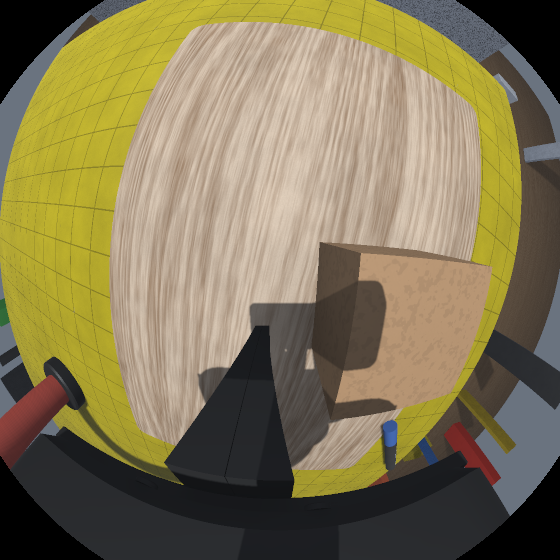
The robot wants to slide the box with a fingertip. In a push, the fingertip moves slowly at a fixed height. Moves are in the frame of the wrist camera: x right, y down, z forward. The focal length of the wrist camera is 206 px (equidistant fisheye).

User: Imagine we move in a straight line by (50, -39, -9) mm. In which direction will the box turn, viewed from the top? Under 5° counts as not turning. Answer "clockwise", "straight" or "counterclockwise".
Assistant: clockwise

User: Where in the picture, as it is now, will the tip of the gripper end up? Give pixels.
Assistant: (348, 273)

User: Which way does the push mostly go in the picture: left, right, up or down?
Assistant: right

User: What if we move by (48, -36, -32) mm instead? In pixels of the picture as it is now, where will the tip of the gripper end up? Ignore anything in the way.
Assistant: (361, 278)

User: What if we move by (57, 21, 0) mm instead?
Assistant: (350, 365)

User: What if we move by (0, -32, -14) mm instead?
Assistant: (260, 286)

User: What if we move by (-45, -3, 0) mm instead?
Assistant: (194, 330)
